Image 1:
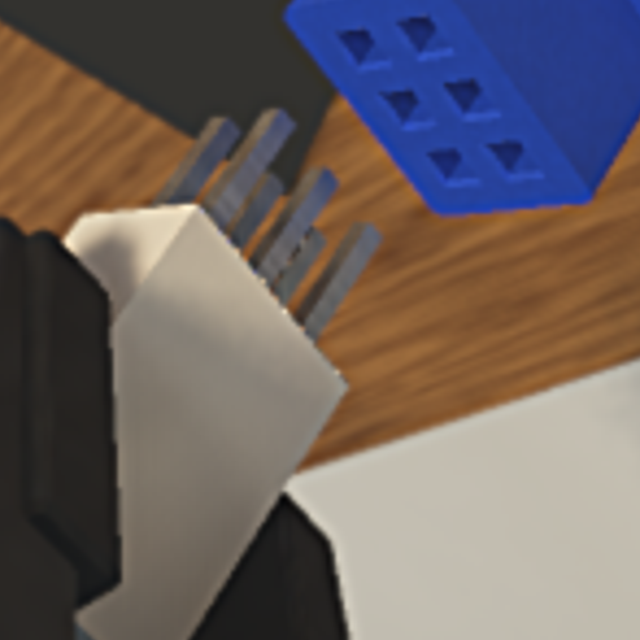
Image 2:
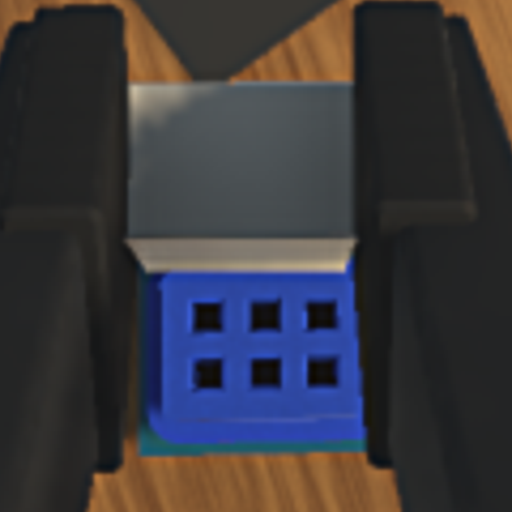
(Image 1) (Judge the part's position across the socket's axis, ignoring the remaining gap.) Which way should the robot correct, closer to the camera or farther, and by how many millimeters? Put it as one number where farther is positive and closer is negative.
-10 mm
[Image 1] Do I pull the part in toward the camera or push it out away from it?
Pull it in toward the camera, 10 mm.
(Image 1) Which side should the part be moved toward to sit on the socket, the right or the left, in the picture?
right
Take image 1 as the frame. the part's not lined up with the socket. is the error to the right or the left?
to the left
